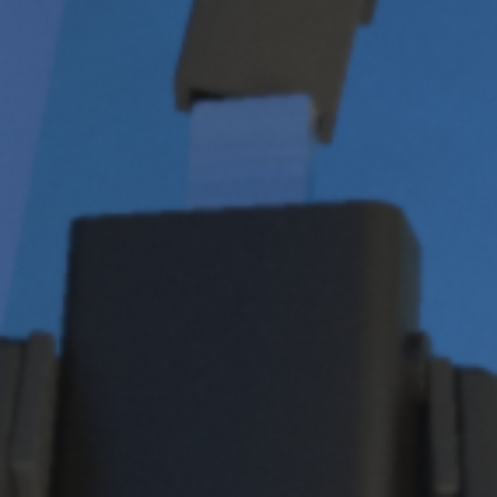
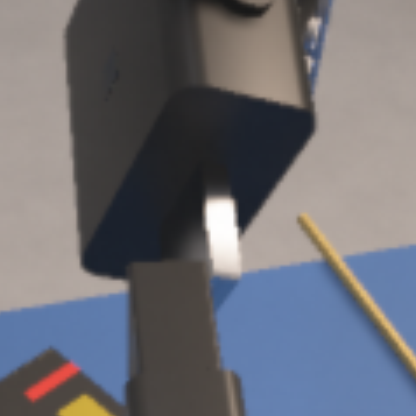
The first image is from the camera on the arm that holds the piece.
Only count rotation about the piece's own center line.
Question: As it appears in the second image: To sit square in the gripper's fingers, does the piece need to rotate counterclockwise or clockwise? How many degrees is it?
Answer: 19 deg counterclockwise
